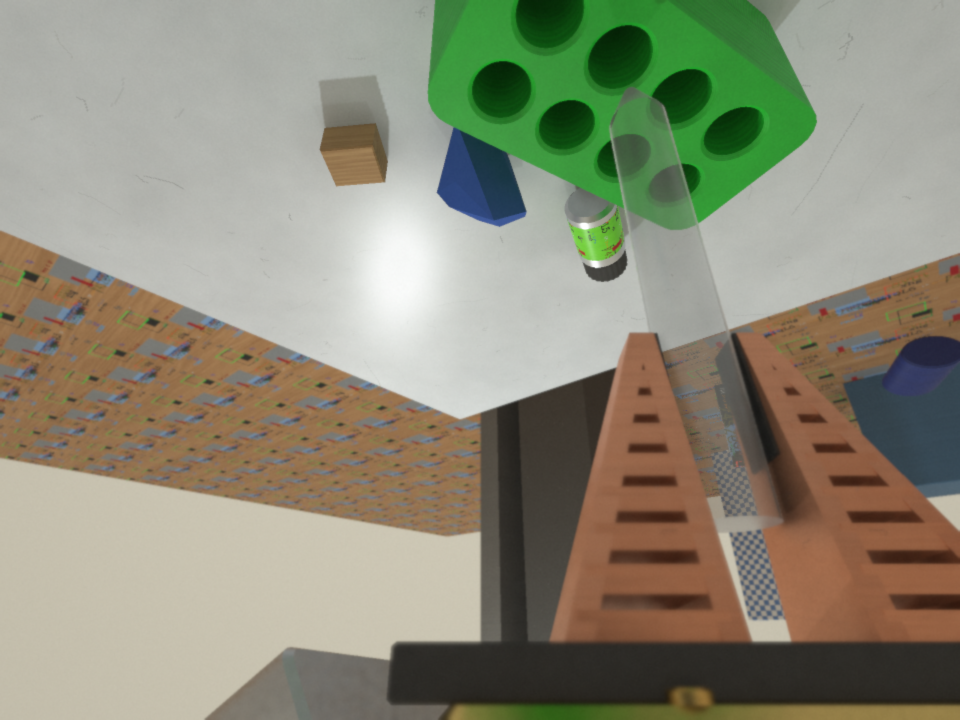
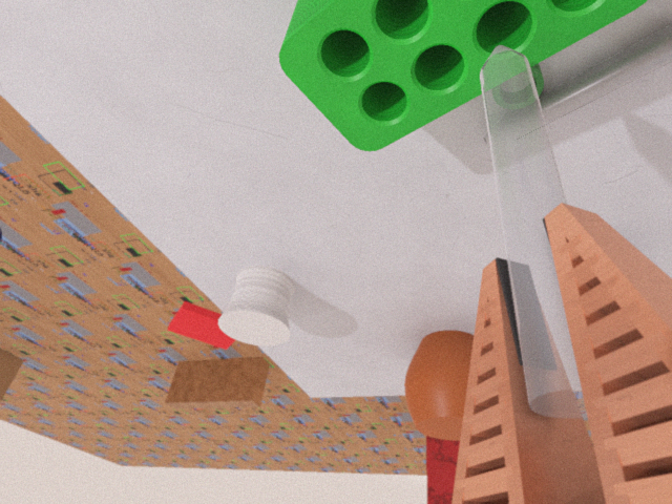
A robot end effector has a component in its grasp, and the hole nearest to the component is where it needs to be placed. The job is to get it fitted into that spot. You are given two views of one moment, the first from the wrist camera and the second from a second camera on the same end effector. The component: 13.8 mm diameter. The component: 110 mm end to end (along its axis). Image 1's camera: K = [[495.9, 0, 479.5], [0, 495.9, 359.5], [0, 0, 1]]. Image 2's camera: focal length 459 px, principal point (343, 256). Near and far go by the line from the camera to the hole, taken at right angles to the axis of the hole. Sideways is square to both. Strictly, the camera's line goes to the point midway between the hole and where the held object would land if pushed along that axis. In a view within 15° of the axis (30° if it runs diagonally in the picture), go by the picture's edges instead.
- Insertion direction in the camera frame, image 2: [0.10, -0.79, 0.60]
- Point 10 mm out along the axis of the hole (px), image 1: (625, 84)
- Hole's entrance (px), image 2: (504, 30)
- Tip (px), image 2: (499, 50)
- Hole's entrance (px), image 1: (620, 61)
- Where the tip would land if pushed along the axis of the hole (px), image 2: (496, 32)
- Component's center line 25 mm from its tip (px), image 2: (509, 98)

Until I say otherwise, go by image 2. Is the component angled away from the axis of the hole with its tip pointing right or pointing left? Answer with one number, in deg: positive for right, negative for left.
0

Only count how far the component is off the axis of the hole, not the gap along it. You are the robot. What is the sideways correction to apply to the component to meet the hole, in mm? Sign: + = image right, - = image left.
+2 mm

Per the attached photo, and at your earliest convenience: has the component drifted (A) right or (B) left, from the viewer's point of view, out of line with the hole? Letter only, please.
B
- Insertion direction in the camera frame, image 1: [0.00, -0.88, 0.48]
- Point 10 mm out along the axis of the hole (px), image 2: (507, 47)

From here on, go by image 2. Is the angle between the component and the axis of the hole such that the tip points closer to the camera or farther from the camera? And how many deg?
0°
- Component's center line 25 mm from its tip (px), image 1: (645, 157)
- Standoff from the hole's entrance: 0.011 m
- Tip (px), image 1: (630, 93)
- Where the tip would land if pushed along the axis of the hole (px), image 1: (624, 68)

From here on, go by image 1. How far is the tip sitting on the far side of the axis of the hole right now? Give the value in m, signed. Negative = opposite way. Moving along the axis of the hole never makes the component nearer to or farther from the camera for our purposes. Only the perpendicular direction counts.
0.002
